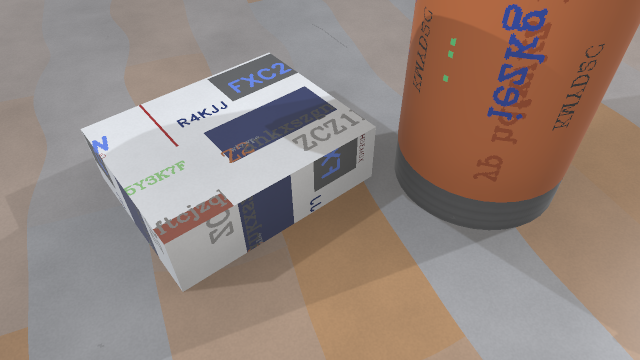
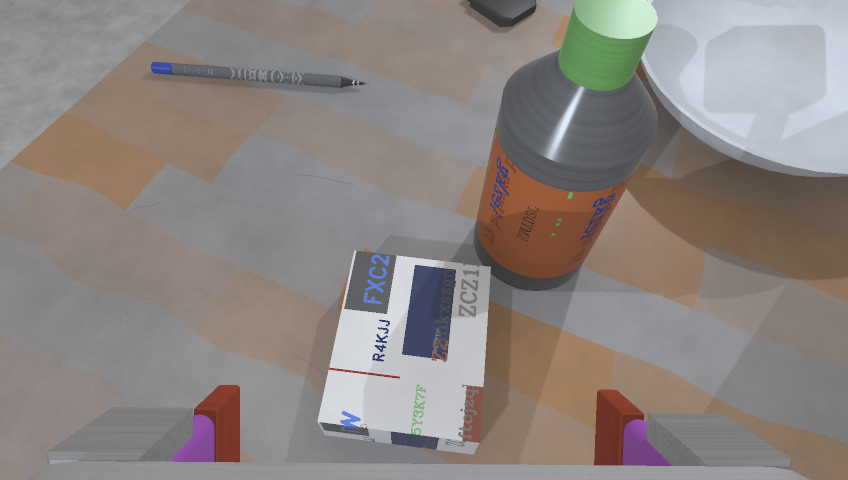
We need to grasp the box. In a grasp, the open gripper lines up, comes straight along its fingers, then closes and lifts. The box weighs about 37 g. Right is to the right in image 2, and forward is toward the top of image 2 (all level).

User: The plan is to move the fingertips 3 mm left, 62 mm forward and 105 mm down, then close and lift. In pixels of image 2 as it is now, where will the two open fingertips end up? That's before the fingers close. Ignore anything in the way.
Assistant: [311, 346] and [502, 348]

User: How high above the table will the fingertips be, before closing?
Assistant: 12 mm

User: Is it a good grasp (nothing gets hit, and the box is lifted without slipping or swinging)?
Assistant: Yes
